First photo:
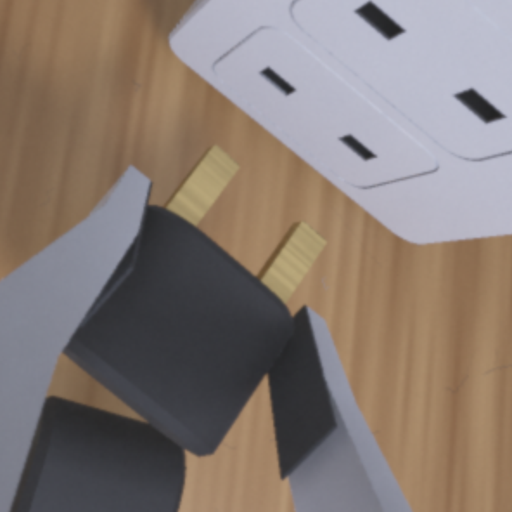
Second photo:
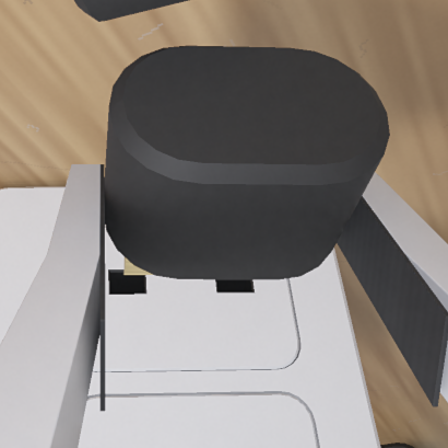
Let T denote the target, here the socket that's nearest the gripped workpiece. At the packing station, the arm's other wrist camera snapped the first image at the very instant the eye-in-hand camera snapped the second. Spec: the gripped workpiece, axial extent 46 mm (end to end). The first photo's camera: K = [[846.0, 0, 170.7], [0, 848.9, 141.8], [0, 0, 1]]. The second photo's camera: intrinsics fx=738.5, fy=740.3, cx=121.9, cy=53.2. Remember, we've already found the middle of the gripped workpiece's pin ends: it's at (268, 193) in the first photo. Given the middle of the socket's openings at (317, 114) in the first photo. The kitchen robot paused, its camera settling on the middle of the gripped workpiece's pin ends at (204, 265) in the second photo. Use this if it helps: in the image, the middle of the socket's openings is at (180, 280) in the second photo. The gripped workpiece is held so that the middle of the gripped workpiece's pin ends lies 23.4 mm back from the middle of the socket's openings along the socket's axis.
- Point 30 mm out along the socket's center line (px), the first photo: (241, 231)
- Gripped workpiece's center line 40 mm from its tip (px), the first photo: (141, 369)
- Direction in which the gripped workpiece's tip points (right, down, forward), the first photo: [0.59, -0.74, 0.32]
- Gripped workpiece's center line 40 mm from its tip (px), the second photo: (244, 127)
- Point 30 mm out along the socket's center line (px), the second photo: (192, 203)
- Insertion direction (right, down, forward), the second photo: [-0.01, 0.68, 0.74]
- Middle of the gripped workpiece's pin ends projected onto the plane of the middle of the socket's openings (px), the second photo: (193, 321)
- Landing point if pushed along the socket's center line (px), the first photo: (329, 99)

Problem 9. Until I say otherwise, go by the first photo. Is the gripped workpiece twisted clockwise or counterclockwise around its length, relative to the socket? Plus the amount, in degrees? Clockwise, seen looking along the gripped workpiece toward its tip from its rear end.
0°

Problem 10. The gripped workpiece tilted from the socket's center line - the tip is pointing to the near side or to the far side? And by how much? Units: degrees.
Far side, 1°

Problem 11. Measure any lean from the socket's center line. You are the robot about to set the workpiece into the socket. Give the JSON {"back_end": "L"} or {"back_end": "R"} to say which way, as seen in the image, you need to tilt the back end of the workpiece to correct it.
{"back_end": "R"}

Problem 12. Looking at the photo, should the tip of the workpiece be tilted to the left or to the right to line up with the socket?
To the left.

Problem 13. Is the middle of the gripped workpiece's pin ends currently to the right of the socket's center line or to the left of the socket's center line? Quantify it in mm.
Right, 0.4 mm

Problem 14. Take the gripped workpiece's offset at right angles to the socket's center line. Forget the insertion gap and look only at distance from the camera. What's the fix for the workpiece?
Move it away from the camera.

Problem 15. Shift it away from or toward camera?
Away

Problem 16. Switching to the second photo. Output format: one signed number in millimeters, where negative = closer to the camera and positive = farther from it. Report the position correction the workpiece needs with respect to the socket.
7.7

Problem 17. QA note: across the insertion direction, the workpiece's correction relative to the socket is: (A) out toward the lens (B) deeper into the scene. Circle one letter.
B
